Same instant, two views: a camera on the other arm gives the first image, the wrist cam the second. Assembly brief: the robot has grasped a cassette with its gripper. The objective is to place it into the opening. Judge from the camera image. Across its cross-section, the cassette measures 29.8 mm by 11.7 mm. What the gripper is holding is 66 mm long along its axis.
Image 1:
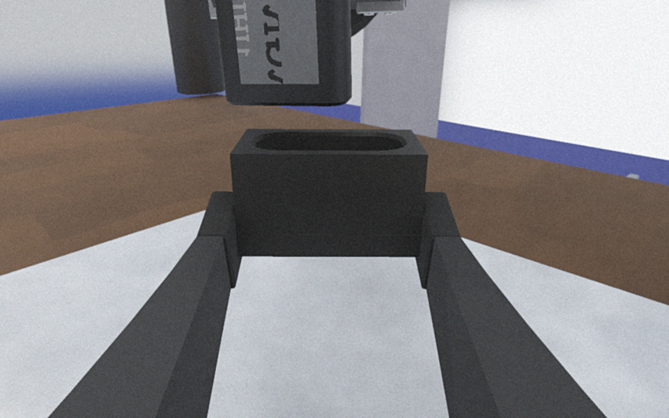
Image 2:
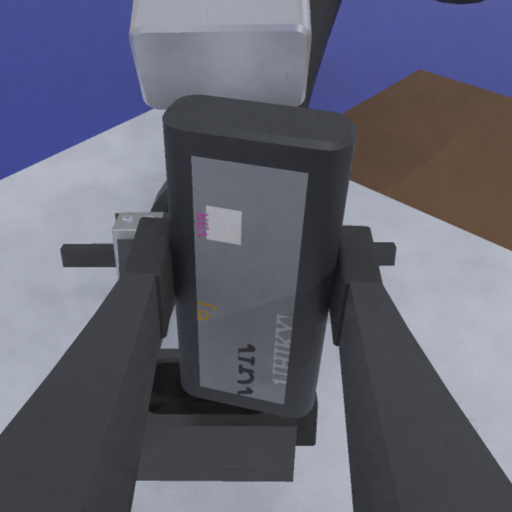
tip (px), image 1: (288, 101)
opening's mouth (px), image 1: (329, 140)
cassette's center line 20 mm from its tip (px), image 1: (282, 9)
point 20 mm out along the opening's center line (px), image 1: (329, 48)
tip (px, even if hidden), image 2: (247, 388)
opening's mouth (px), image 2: (208, 385)
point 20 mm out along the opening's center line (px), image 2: (203, 327)
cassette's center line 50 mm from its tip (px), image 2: (255, 201)
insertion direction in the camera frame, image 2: [0.02, 0.75, 0.66]
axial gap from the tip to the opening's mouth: 7.5 mm
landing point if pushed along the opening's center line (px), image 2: (247, 409)
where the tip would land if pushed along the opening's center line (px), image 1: (289, 133)

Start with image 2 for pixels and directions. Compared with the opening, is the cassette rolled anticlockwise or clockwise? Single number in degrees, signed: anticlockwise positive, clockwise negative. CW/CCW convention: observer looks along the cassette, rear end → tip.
-14

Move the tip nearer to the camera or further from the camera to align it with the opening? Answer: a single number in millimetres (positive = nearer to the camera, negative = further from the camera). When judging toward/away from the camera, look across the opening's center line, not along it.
-7.6

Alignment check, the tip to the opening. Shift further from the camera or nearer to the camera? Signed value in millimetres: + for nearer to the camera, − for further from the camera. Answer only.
-7.6

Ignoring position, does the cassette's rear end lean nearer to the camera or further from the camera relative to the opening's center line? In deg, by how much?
further, 1 degree

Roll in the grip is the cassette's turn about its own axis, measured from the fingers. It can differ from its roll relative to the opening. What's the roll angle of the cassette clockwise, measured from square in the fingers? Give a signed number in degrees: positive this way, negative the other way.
+12

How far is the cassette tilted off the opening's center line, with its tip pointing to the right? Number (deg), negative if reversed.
-2

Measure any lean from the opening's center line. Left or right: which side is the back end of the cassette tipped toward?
Right

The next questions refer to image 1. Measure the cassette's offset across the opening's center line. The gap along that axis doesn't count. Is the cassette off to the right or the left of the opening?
It's off to the left.

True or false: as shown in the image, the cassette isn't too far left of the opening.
False
